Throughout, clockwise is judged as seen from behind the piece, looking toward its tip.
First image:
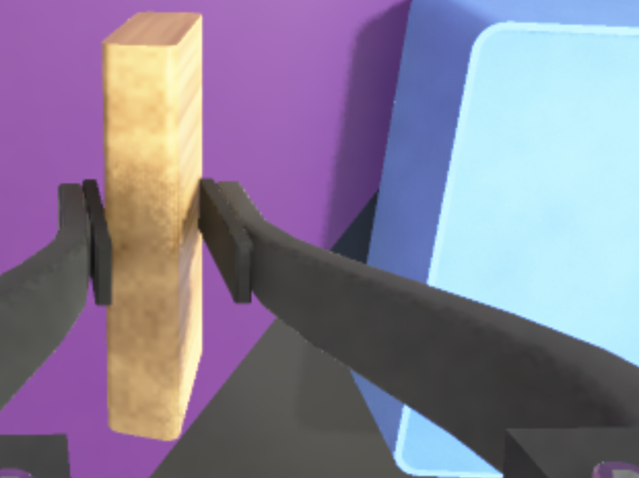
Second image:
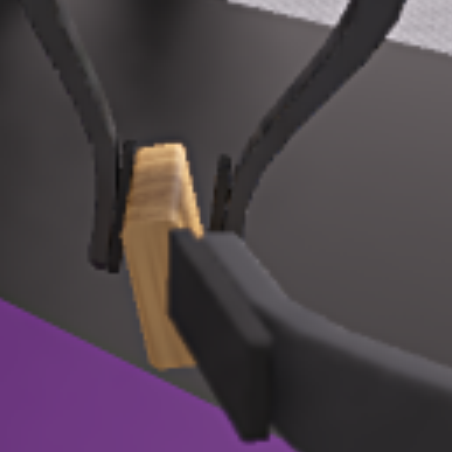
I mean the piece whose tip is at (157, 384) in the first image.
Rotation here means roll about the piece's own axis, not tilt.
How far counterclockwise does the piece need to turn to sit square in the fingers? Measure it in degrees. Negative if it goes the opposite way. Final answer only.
18.8
